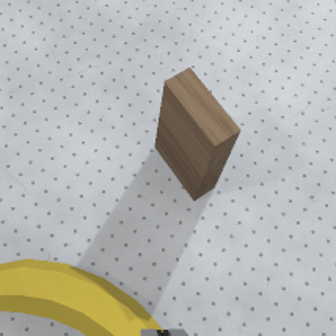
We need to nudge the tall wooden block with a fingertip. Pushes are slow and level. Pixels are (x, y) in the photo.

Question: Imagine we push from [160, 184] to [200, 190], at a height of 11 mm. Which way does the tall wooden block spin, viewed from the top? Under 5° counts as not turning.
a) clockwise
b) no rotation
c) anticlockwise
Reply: c
